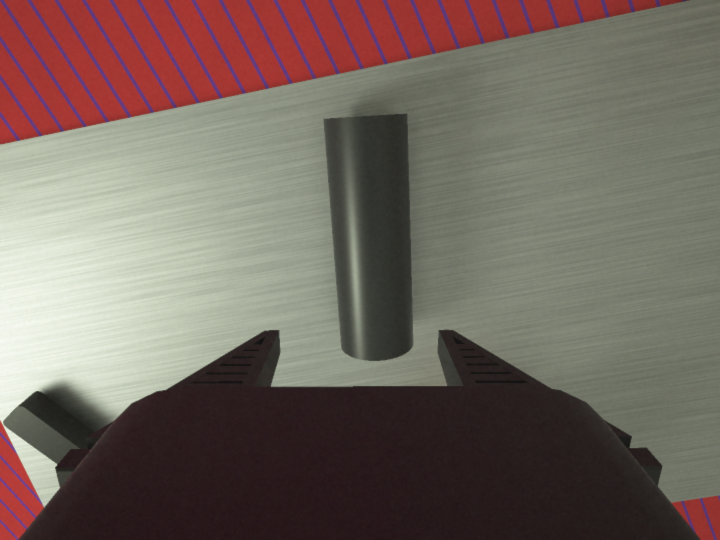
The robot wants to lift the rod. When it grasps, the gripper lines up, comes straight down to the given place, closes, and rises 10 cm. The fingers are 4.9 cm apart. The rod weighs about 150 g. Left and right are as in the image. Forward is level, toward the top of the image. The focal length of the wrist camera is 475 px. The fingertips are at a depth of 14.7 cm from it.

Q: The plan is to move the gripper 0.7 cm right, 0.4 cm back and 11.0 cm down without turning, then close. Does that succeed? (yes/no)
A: yes
